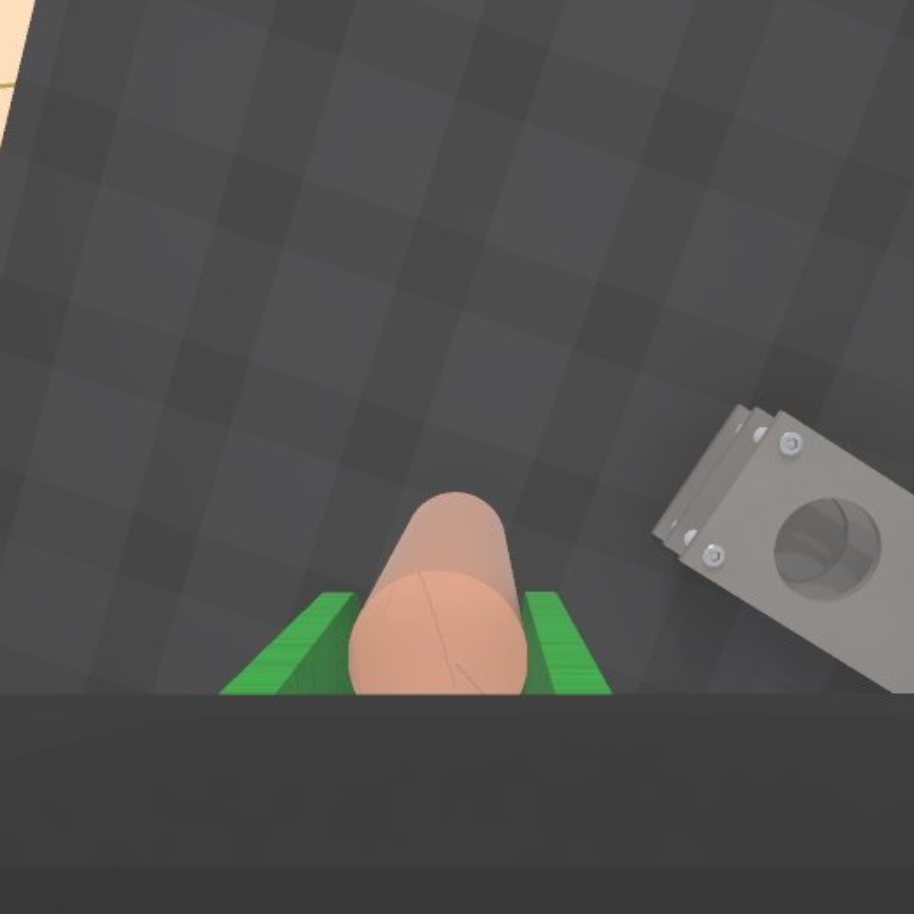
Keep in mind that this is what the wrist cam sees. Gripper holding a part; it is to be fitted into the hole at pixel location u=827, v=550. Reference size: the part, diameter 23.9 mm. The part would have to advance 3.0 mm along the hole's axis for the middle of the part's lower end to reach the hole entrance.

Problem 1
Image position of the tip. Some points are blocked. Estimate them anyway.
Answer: (455, 541)

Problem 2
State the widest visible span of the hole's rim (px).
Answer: 109

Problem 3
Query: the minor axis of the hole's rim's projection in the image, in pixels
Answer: 101

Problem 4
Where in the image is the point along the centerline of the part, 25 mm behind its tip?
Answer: (451, 565)

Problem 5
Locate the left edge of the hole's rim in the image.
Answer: (774, 550)

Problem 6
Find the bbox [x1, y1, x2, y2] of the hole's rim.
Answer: [774, 498, 881, 601]

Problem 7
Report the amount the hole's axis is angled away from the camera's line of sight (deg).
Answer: 28

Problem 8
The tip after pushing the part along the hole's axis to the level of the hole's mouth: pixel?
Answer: (455, 538)

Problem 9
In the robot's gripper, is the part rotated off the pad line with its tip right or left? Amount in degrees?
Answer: 0°

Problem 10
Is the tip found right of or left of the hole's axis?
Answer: Left

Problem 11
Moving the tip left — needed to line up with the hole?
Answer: No

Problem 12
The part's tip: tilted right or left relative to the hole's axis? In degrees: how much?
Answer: 0°

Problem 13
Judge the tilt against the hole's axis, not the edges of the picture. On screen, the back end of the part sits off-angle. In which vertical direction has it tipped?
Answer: Up

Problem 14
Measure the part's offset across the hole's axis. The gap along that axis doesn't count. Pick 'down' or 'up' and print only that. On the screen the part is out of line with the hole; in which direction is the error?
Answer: up

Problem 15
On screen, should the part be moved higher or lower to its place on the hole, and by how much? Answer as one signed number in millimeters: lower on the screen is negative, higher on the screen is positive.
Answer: -3 mm
